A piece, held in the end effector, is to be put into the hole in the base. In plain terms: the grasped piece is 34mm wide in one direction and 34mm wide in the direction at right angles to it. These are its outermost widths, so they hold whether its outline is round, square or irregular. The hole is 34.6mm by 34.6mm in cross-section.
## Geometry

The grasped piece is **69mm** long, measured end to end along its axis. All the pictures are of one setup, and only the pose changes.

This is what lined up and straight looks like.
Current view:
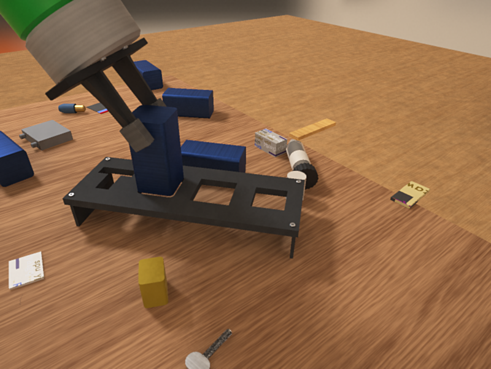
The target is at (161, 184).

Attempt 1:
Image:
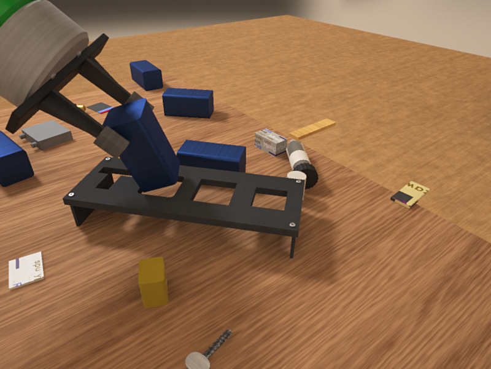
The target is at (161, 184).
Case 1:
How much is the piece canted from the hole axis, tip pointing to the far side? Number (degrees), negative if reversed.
3
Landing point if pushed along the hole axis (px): (162, 183)
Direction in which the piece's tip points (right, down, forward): [0.28, 0.71, 0.64]
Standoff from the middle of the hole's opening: 7.8 mm

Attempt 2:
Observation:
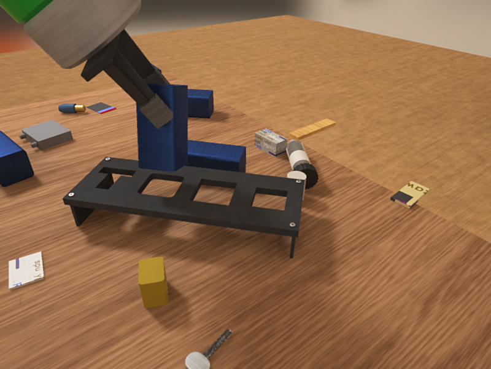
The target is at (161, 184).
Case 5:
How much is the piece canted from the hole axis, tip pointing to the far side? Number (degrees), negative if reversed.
-16
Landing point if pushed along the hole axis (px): (166, 186)
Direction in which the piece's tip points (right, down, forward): [-0.05, 0.96, 0.29]
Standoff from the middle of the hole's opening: 22.7 mm

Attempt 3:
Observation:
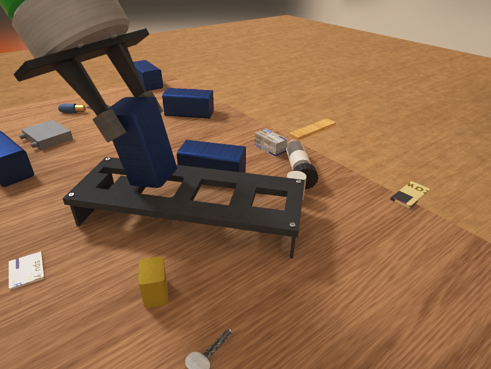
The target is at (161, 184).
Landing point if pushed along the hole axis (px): (155, 183)
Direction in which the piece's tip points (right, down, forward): [0.15, 0.81, 0.57]
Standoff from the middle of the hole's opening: 8.9 mm

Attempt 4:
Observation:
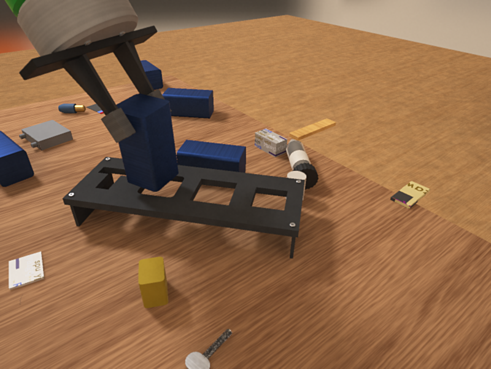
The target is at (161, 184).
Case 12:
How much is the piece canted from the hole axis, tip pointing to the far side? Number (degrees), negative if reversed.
3
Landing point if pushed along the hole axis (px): (155, 188)
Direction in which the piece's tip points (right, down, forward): [0.00, 0.79, 0.61]
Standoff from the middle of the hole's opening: 12.7 mm

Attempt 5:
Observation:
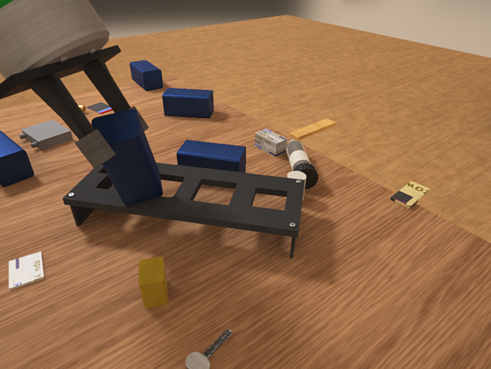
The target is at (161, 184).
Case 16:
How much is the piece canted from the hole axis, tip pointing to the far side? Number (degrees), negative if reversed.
14
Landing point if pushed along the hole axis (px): (143, 193)
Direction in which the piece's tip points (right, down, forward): [0.07, 0.64, 0.77]
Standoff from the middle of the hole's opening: 7.7 mm

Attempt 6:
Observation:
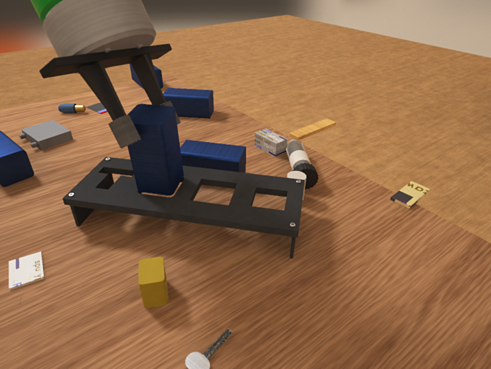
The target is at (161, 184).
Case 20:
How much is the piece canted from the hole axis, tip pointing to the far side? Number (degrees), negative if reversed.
3
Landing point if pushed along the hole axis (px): (161, 184)
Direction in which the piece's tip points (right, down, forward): [0.00, 0.79, 0.61]
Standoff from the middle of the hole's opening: 2.6 mm

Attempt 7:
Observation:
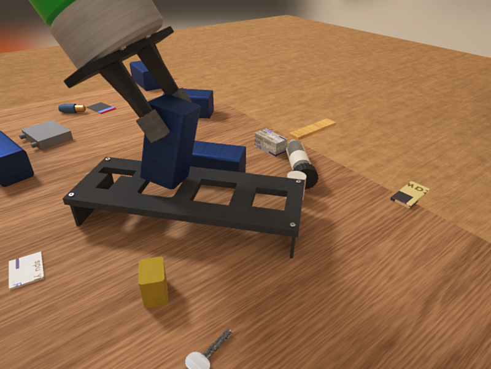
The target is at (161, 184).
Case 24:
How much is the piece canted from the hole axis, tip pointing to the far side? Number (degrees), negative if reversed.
0
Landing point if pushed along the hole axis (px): (166, 184)
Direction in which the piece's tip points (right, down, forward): [-0.23, 0.84, 0.50]
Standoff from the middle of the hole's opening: 9.5 mm
